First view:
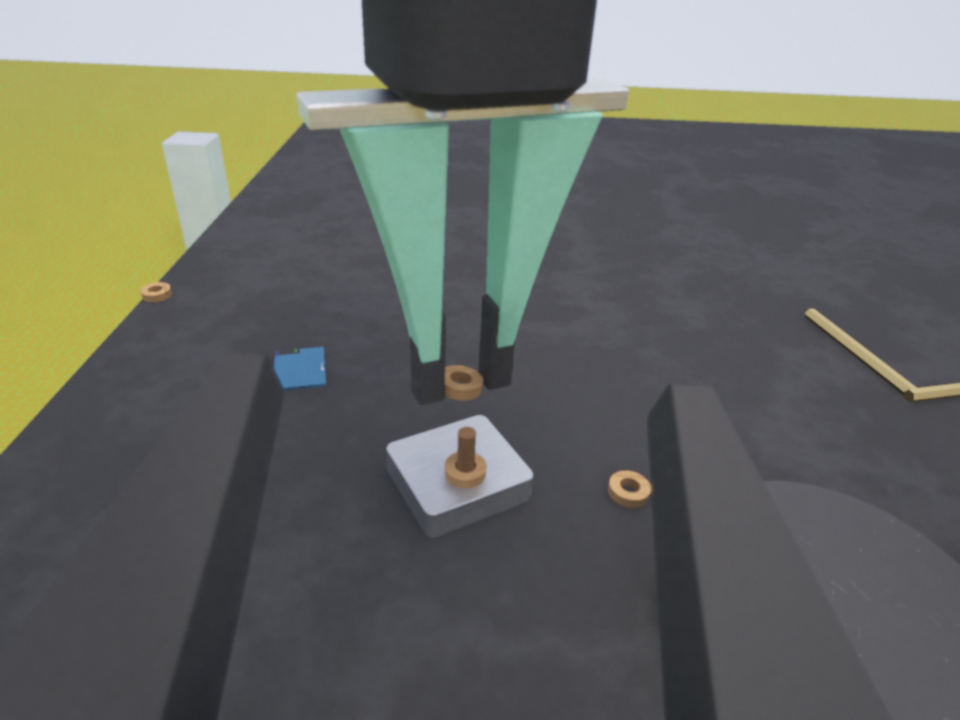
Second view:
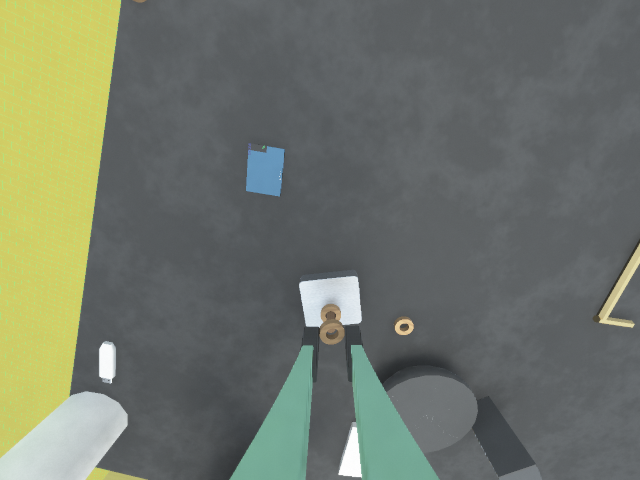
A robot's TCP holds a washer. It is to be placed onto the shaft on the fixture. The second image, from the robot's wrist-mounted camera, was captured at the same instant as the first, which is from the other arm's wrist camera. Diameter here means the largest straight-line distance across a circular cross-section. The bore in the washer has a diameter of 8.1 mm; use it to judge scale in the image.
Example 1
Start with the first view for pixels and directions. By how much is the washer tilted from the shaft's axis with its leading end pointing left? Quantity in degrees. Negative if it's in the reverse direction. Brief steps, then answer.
Leading end at x=459, y=388
10 mm back along its center line: x=463, y=364
If it were straight, that would be at x=460, y=365
The difference has a component of 3.5 px right
At about 2.85 px/mm, that's 3.5 / 2.85 = 1.2 mm
Its rear end leans asin(1.2 / 10) = 7° that way, so its leading end points left
=> 7
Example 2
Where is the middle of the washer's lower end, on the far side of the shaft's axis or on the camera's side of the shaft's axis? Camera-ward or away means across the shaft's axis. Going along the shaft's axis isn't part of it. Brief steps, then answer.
The first view: leading end at x=459, y=388, shaft at x=467, y=432
The second view: leading end at x=331, y=329, shaft at x=330, y=328
Let g be the gap along the axis, d the offset away from the first view's camera, and s the offset to the right in the first view
s ≈ -3.4 mm
In the first view it looks 15.8 mm out along the axis: 0.76 g + 0.65 d + 0.01 s = 15.8
In the second view it looks 0.3 mm out along the axis: 0.59 g - 0.74 d + 0.31 s = 0.3
Solving: g = 13.3 mm, d = 8.8 mm
=> Far side
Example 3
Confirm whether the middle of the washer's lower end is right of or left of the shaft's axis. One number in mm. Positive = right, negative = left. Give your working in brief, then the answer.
Leading end at x=459, y=388, shaft at x=467, y=432
Gap along the axis ≈ 13.3 mm
Pushed straight on, it lands at x=458, y=416
Its miss has a component of 9.3 px left
Scale that way ≈ 2.73 px/mm
Offset = 9.3 / 2.73 = 3.4 mm
=> -3.4
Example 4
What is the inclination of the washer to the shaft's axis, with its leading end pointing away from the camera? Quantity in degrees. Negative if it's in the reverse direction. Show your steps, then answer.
If it were straight, the washer would be seen about 53° from end-on
It's seen about 56° from end-on
Its rear end leans 56 - 53 = 3° away from the camera, so its leading end points towards the camera
=> -3
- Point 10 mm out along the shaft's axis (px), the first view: x=468, y=410
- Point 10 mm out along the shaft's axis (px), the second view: x=330, y=338
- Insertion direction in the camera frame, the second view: [-0.01, -0.31, 0.95]
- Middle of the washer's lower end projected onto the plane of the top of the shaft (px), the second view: x=331, y=317
